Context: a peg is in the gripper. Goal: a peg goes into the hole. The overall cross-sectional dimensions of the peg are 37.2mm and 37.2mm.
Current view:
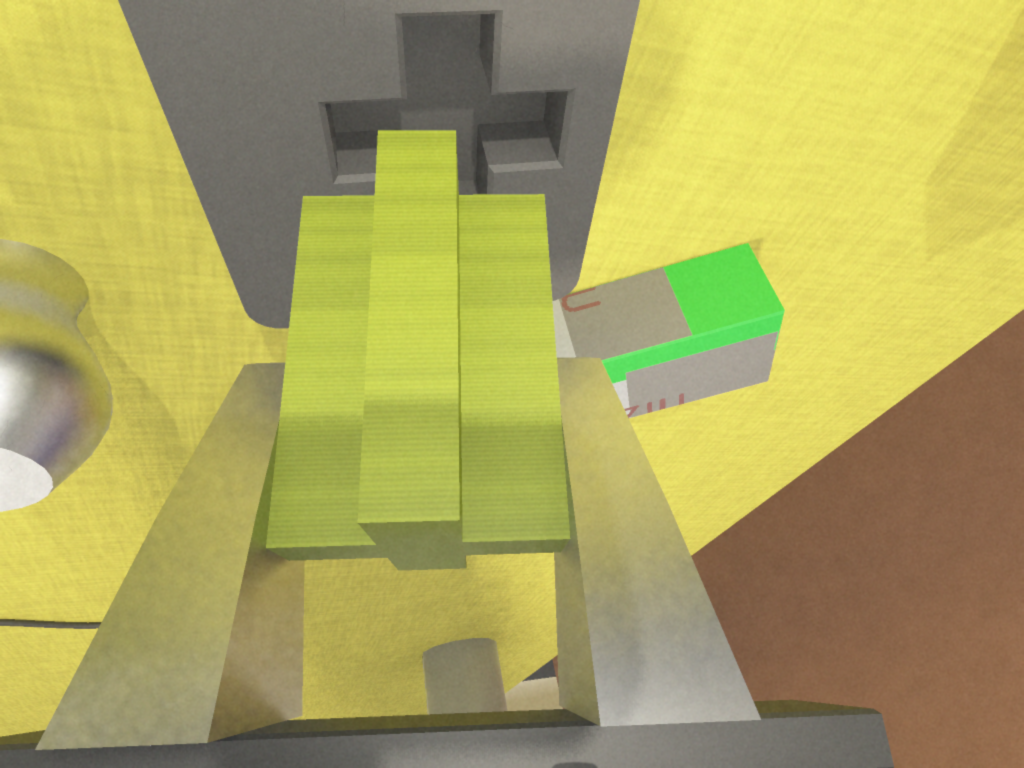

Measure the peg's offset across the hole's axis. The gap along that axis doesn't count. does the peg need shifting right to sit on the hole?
yes

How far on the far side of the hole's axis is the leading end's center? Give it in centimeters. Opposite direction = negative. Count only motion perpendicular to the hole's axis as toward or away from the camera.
0.15

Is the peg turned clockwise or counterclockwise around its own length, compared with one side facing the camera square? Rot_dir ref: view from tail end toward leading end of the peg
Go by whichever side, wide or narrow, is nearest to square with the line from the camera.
Counterclockwise

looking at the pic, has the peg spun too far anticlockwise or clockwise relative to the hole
anticlockwise

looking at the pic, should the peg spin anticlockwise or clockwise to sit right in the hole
clockwise

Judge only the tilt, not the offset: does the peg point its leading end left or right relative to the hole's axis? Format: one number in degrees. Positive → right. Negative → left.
8.8

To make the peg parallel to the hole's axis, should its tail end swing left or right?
Right

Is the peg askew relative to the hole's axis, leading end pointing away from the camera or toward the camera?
Toward

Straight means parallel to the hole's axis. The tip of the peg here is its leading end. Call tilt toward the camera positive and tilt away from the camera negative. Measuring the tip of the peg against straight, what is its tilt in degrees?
+10.2°
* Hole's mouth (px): (450, 137)
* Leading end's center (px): (427, 216)
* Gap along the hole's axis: 1.70 cm
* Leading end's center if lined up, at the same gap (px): (465, 202)
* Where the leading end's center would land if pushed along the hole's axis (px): (416, 151)
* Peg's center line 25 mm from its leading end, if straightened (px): (447, 336)
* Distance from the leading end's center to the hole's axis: 0.66 cm
